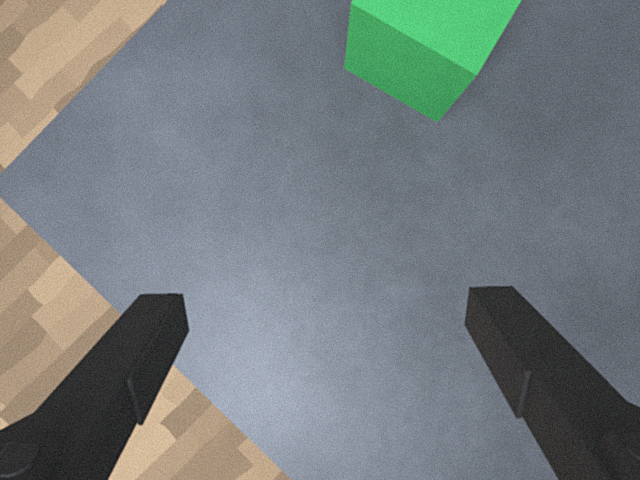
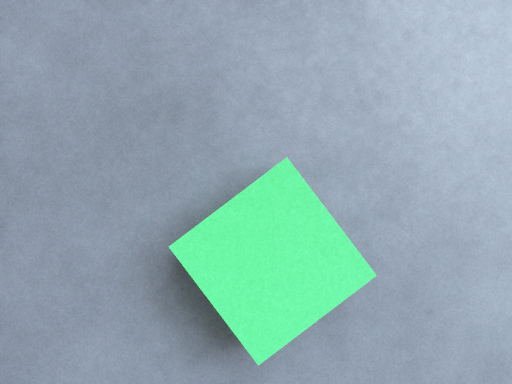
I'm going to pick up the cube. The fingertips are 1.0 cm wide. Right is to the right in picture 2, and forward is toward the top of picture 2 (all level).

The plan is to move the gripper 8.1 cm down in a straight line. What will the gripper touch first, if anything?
Nothing
